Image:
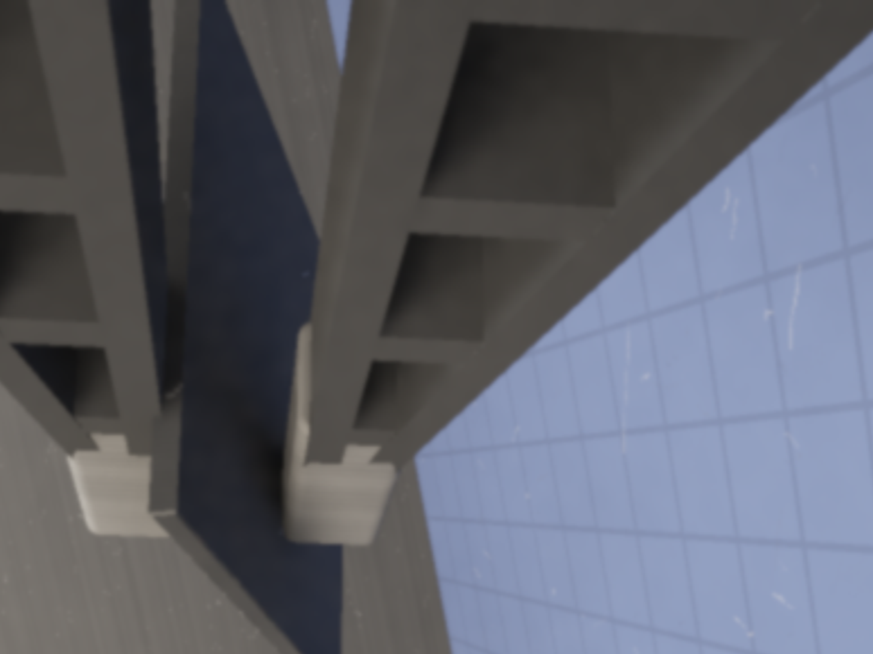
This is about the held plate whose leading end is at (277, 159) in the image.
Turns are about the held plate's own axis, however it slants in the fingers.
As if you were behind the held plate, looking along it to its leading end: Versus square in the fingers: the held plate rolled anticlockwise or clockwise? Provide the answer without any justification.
Anticlockwise
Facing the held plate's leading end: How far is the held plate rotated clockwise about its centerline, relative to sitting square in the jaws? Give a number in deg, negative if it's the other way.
18
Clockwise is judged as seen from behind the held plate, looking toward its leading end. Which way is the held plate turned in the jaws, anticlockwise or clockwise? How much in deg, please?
18° anticlockwise
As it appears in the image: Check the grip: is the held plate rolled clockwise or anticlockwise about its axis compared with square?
Anticlockwise
